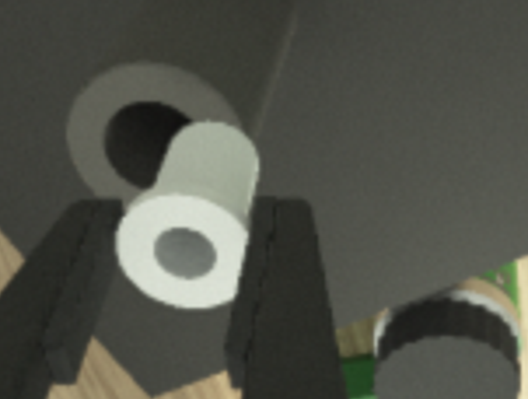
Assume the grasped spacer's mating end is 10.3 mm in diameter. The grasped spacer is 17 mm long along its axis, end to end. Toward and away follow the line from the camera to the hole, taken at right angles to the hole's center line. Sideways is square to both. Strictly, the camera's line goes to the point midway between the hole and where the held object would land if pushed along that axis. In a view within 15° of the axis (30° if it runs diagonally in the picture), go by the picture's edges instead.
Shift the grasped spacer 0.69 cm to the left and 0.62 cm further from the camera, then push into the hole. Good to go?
No. Swing the grasped spacer's rear end 2° to the left, pivoting on its tip. Then make that move, and push it straight in.
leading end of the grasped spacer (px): [213, 161]
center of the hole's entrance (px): [154, 148]
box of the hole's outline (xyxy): [103, 101, 206, 193]
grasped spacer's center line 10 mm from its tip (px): [197, 213]
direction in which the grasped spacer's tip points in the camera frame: [0.00, -0.60, 0.80]
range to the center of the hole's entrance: 11.7 cm
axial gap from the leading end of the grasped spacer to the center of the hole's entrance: 0.64 cm
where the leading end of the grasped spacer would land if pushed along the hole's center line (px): [224, 132]
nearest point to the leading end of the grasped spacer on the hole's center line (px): [140, 177]
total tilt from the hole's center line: 2°
